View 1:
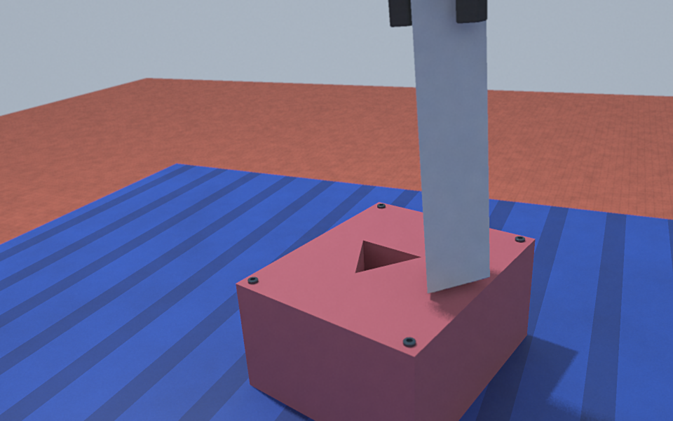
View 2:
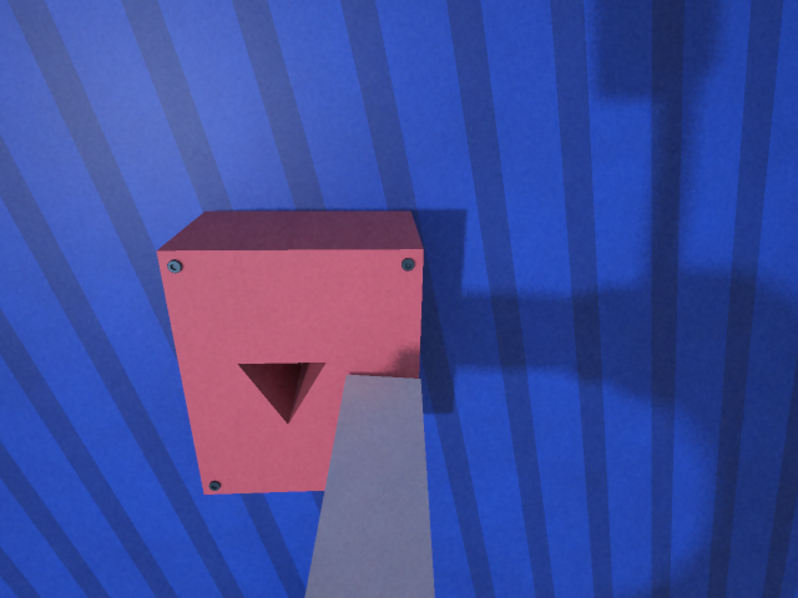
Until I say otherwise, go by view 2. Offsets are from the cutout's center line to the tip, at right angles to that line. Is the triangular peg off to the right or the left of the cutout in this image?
The right

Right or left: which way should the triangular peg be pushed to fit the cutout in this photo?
It should be pushed to the left.

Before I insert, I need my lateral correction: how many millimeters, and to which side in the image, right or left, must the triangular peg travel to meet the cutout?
39 mm, left

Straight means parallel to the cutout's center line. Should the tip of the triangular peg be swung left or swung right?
It should be swung left.

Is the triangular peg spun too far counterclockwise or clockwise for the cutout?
Clockwise

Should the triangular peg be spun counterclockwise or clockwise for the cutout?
Counterclockwise

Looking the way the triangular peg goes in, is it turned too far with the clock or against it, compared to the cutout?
With it
